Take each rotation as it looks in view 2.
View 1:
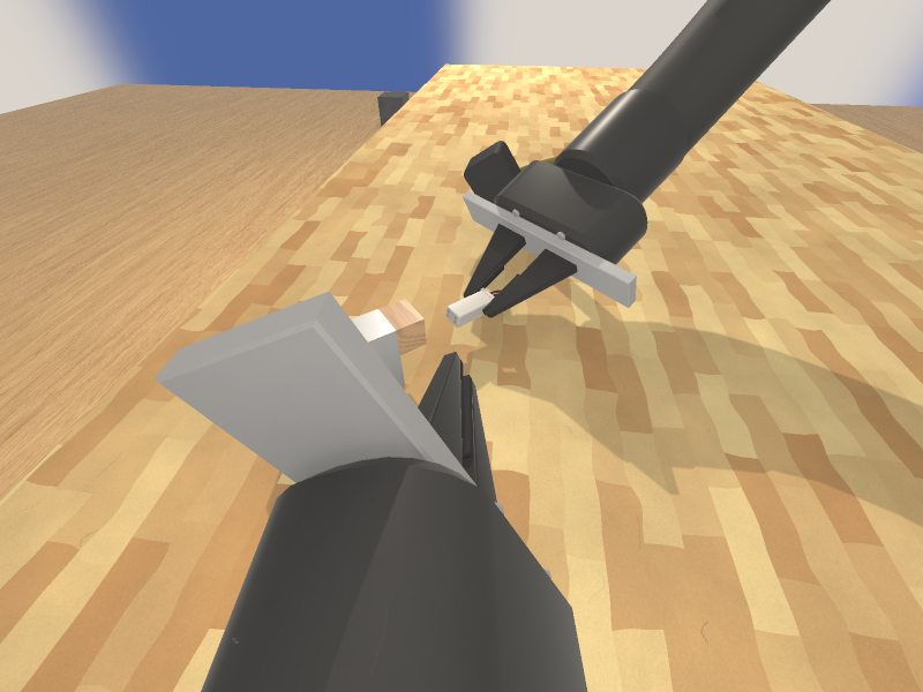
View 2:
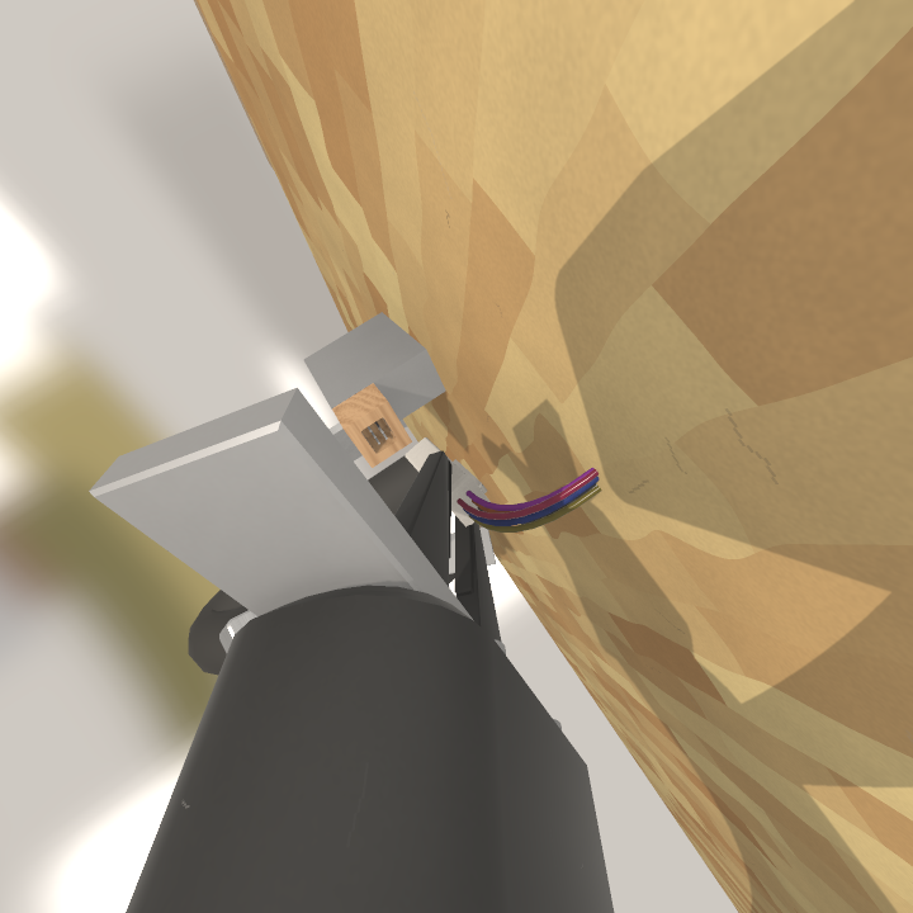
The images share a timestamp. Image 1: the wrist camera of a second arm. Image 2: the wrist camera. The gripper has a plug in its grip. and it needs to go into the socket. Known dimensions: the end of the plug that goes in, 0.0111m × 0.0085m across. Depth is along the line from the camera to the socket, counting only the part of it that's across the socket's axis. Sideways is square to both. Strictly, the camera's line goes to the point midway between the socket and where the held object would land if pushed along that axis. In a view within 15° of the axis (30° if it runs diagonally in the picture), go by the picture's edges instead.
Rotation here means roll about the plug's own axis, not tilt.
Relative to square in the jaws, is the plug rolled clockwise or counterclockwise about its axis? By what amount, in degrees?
counterclockwise, 7.0°
